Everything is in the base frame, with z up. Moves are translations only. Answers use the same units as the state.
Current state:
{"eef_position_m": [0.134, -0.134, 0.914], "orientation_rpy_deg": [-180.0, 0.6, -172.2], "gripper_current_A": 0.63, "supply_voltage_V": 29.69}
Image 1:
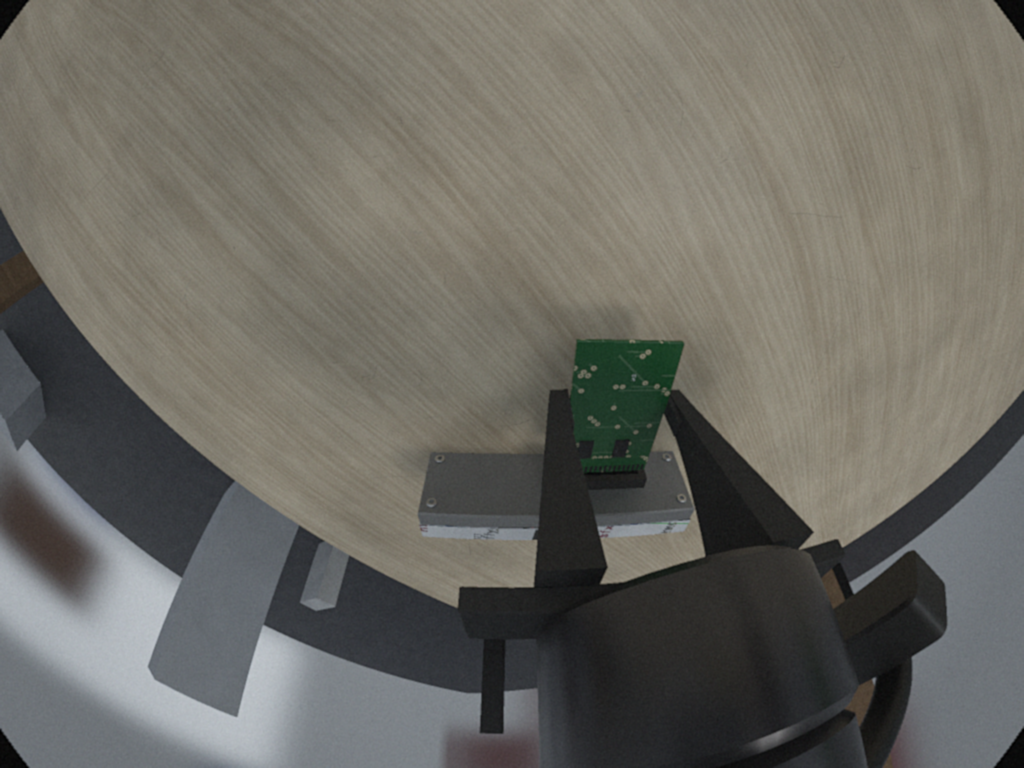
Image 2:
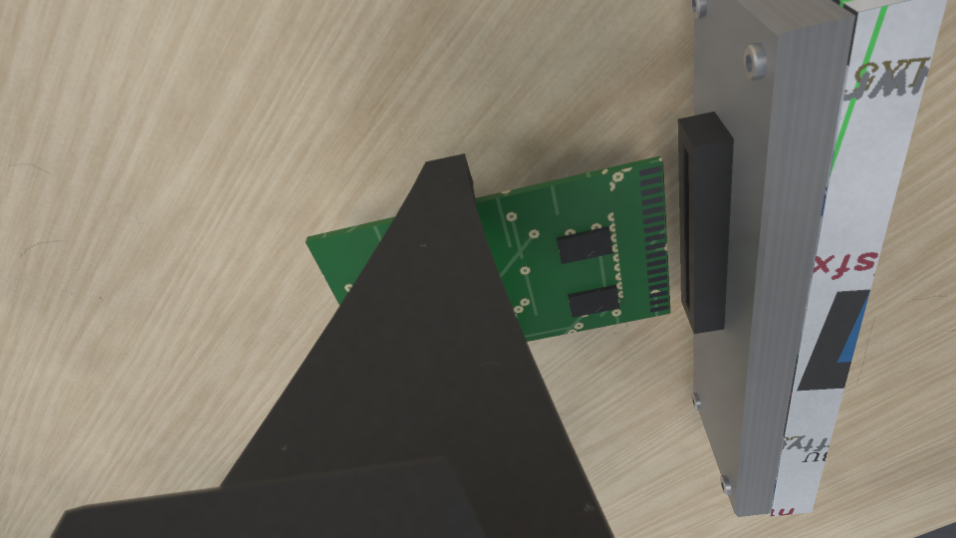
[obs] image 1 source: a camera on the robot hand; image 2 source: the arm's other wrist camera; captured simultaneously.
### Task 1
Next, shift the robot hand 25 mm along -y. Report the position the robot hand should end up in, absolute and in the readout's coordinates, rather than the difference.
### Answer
[0.134, -0.159, 0.914]
